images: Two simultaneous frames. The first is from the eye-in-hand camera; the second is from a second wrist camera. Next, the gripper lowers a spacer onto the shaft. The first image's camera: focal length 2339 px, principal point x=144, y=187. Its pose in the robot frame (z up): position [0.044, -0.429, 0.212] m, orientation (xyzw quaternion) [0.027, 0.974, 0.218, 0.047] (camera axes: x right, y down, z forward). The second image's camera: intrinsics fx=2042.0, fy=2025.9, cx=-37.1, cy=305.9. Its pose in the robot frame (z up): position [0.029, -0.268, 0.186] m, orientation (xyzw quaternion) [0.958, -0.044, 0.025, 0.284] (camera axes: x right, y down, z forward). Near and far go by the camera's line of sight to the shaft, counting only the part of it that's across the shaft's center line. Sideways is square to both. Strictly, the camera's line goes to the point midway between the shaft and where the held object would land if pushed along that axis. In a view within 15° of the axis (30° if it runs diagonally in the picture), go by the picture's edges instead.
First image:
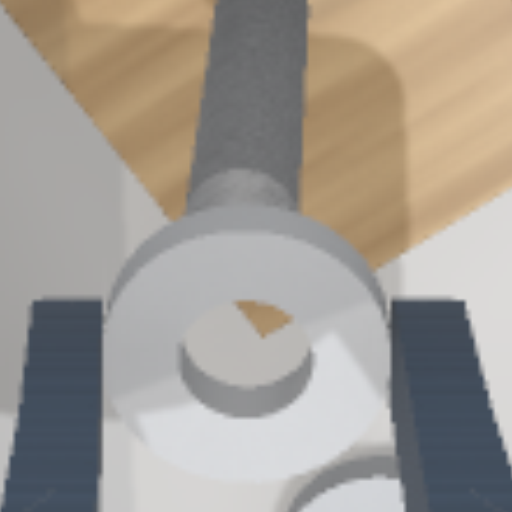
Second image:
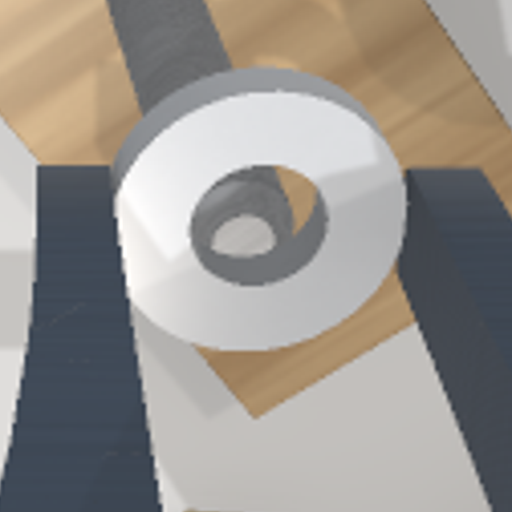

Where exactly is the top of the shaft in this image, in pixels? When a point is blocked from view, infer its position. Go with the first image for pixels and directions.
x=239, y=233
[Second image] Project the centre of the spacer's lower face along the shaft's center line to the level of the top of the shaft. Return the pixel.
x=239, y=173
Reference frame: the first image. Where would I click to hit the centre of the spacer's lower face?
x=247, y=329
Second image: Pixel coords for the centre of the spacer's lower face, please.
x=248, y=197
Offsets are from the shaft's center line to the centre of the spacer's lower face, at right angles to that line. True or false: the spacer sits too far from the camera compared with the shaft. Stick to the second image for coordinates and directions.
False
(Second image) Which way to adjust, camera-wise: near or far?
Far.
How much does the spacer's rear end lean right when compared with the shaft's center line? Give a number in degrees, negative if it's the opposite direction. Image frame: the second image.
-1
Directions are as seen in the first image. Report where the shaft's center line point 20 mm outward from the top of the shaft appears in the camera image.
x=227, y=365
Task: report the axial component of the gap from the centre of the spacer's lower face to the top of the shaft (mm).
3.7
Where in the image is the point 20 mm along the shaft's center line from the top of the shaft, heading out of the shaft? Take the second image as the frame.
x=297, y=391
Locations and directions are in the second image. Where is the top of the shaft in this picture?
x=243, y=242
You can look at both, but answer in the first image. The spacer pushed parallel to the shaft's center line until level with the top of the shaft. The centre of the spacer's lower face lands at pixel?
x=249, y=306
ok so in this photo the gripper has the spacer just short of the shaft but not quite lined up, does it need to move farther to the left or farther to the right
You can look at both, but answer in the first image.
farther to the left
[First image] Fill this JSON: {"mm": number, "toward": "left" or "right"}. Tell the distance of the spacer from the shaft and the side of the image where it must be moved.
{"mm": 1.2, "toward": "left"}
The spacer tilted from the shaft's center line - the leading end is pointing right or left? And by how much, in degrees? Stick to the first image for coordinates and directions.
1 degree left
